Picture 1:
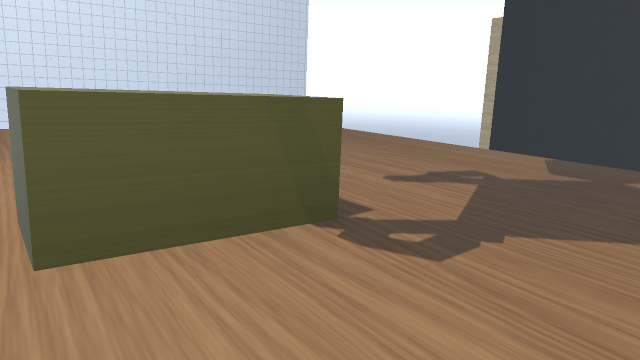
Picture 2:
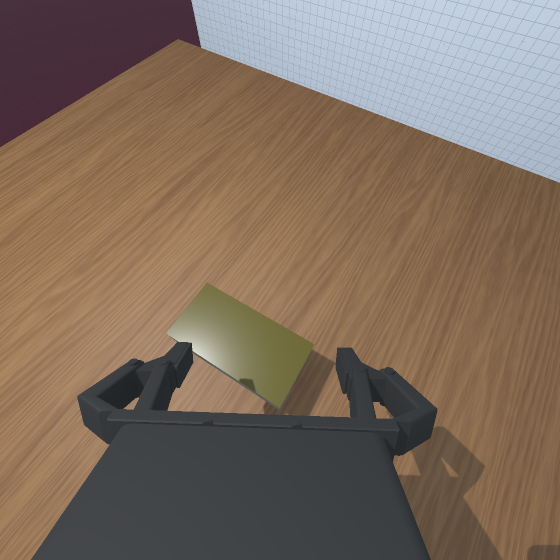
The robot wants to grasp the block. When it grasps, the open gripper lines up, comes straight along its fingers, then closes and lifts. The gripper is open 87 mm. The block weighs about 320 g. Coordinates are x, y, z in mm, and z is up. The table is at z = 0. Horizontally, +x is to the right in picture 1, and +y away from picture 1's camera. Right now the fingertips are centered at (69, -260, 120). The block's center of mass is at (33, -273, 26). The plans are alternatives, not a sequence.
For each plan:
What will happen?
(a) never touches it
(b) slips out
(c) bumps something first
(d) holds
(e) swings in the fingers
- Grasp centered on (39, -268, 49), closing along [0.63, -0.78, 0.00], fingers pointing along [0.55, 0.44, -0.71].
d
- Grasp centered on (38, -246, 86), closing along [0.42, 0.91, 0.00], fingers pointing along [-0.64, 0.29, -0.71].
a
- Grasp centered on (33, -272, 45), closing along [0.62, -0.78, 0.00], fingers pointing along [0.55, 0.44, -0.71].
d
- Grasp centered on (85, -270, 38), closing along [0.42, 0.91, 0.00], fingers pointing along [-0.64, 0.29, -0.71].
b
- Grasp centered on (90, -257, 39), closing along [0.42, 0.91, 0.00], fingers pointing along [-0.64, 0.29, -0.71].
b
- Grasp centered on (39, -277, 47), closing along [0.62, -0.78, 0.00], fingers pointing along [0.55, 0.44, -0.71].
d
